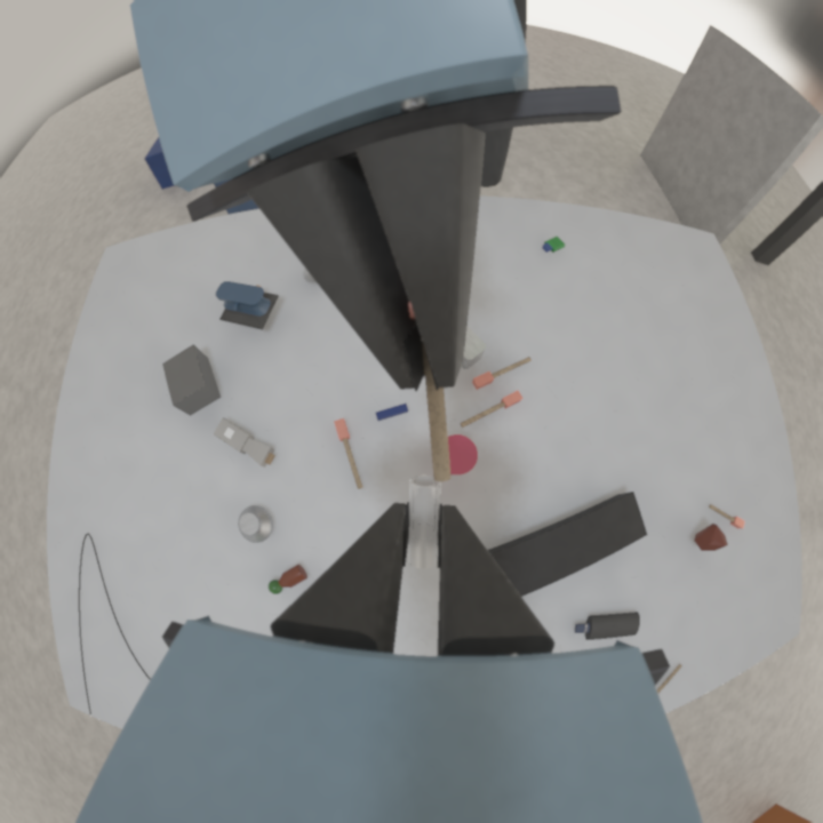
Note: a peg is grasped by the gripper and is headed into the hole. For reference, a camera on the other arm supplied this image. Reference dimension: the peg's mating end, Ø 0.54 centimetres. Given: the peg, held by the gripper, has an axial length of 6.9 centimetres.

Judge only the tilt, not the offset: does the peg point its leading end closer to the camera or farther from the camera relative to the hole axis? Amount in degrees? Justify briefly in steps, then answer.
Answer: If it were straight, the peg would be seen about 66° from end-on
It's seen about 68° from end-on
Its tail end leans 68 - 66 = 2° farther from the camera, so its leading end points closer to the camera
So: closer, 2°
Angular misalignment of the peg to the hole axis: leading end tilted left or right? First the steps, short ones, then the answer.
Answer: Leading end at [442, 478]
20 mm back along its center line: [437, 416]
If it were straight, that would be at [445, 417]
The difference has a component of 7.8 px left
At about 3.33 px/mm, that's 7.8 / 3.33 = 2.3 mm
Its tail end leans asin(2.3 / 20) = 7° that way, so its leading end points right
So: right
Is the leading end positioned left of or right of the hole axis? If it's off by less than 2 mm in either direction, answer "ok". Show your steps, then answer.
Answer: Leading end at [442, 478], hole at [425, 480]
Gap along the axis ≈ 1.8 mm
Pushed straight in, it lands at [442, 483]
Its miss has a component of 16.9 px right
Scale that way ≈ 3.13 px/mm
Offset = 16.9 / 3.13 = 5.4 mm
So: right
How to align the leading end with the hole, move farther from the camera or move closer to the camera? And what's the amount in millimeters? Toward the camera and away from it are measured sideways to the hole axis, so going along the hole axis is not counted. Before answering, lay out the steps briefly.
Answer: Leading end at [442, 478], hole at [425, 480]
Gap along the axis ≈ 1.8 mm
Pushed straight in, it lands at [442, 483]
Its miss has a component of 2.2 px closer to the camera
Scale that way ≈ 1.28 px/mm
Offset = 2.2 / 1.28 = 1.7 mm
So: farther, 1.7 mm
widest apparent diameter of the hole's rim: 23 px
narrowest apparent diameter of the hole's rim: 9 px
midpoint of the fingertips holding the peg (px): [433, 375]
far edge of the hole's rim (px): [425, 476]
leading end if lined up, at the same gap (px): [425, 475]
